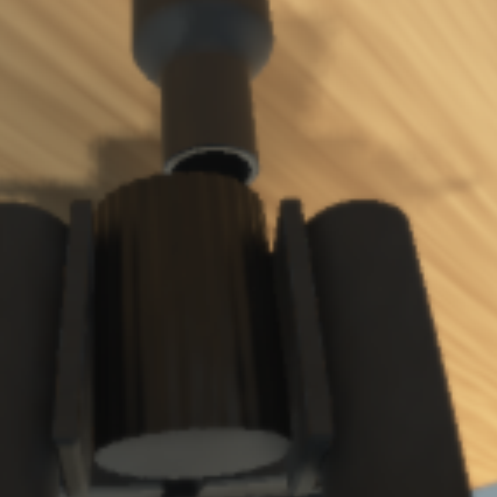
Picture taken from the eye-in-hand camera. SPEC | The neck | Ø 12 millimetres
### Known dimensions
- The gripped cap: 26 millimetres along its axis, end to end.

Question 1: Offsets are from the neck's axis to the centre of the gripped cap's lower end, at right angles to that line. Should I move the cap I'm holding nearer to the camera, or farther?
I should move it farther.
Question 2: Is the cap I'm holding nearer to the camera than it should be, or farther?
It's nearer than it should be.
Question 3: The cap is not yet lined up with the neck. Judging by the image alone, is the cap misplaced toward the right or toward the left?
Toward the left
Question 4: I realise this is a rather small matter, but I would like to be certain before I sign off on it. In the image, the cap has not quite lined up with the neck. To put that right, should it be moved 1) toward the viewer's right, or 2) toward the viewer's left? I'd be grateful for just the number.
1
